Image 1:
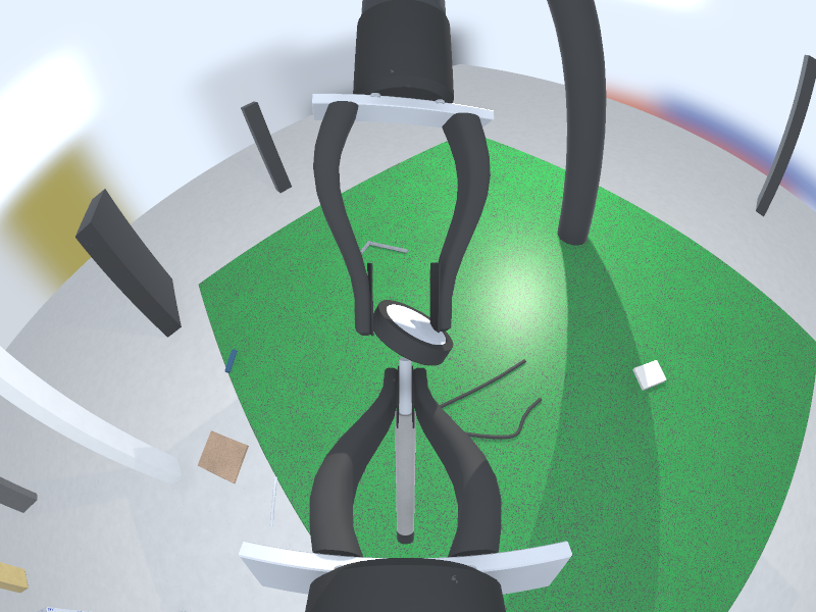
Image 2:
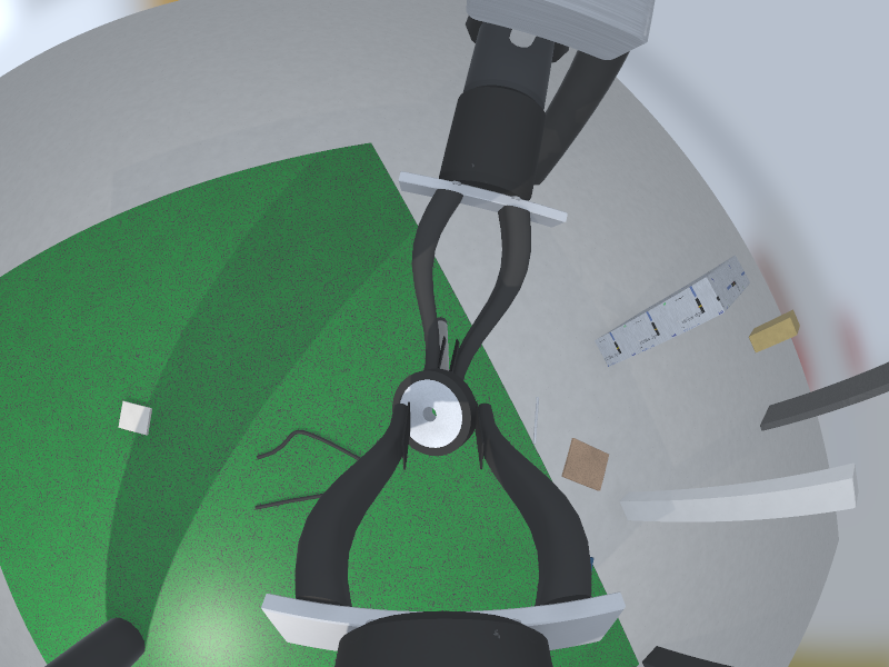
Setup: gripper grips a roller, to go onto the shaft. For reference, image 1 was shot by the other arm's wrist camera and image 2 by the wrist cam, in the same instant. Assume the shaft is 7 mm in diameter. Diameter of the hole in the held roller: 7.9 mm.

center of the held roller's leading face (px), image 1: (407, 339)
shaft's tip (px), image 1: (405, 359)
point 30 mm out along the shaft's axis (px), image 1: (405, 304)
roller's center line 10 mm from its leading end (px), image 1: (416, 324)
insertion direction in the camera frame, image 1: [0.00, 0.99, 0.14]
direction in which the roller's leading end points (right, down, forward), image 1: [-0.48, 0.83, 0.29]
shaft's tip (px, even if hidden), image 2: (439, 401)
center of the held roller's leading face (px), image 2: (438, 410)
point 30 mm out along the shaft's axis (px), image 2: (439, 432)
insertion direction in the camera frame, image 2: [0.00, -0.34, 0.94]
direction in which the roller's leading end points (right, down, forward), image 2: [0.43, -0.02, 0.90]
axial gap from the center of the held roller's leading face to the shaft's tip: 0.0114 m
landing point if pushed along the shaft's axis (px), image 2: (438, 399)
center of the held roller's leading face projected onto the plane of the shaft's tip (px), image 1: (407, 359)

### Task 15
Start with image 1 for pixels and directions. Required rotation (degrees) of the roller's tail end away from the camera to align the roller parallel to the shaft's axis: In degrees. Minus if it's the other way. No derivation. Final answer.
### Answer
+12

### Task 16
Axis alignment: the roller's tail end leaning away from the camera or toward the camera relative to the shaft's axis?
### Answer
toward

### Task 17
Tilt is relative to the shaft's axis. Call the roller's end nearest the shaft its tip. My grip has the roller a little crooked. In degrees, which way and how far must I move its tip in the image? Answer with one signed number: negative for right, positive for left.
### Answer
-29°
